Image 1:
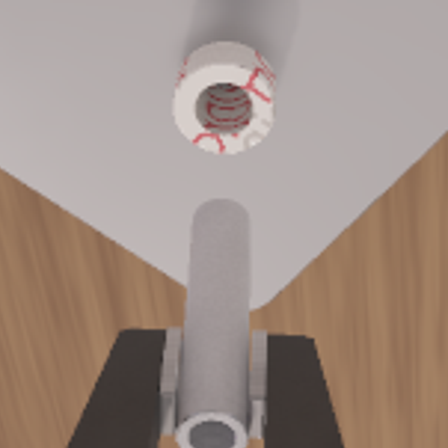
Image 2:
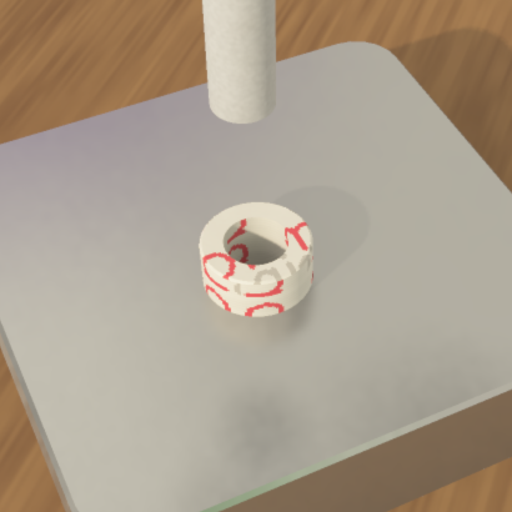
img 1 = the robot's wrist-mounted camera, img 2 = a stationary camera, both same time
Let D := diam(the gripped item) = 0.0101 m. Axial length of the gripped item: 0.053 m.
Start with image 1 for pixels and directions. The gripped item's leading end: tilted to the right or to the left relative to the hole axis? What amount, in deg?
Left, 1°
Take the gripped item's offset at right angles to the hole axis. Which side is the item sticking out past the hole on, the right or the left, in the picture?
right
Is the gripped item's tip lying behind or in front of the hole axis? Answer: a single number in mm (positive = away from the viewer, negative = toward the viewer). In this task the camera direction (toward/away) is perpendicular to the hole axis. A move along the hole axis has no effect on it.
3.2
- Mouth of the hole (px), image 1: [224, 109]
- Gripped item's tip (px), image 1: [221, 222]
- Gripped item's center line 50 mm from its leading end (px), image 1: [212, 423]
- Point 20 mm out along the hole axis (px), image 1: [219, 163]
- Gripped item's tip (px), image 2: [242, 101]
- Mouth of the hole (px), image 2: [256, 240]
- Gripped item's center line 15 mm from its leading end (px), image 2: [239, 18]
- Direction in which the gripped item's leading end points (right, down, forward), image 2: [-0.03, 0.64, 0.77]
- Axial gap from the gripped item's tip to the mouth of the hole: 34.1 mm
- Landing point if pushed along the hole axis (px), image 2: [251, 254]
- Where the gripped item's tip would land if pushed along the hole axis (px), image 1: [228, 124]
